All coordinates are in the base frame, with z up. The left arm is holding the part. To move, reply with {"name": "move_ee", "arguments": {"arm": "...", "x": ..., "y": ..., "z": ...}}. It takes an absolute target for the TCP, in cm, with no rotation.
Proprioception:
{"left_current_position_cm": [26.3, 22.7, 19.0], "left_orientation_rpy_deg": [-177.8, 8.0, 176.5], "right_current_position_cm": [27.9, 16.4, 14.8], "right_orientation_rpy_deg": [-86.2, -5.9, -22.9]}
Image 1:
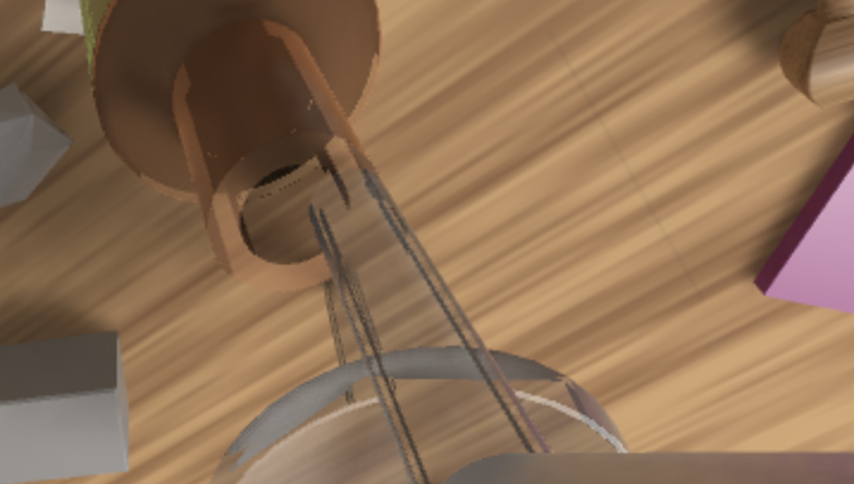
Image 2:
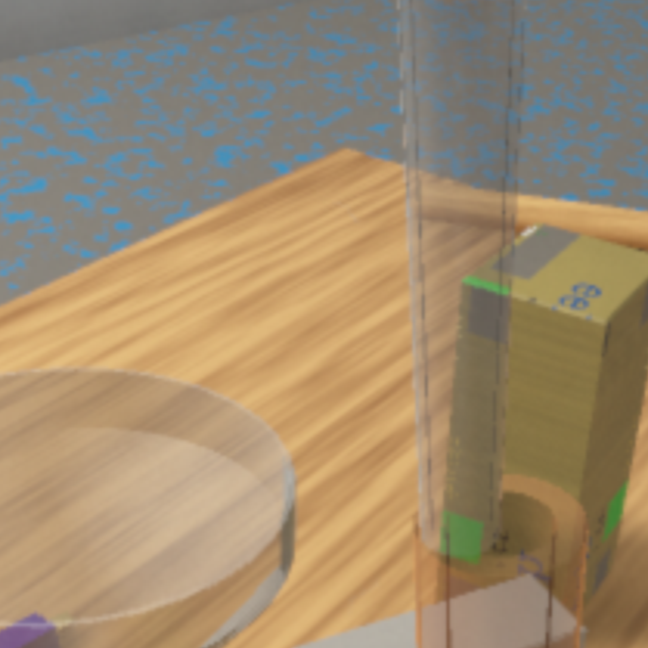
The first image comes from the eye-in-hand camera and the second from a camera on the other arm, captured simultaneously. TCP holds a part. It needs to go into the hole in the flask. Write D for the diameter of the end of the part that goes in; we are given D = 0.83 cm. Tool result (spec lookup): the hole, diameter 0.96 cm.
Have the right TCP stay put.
{"name": "move_ee", "arguments": {"arm": "right", "x": 27.9, "y": 16.4, "z": 14.8}}
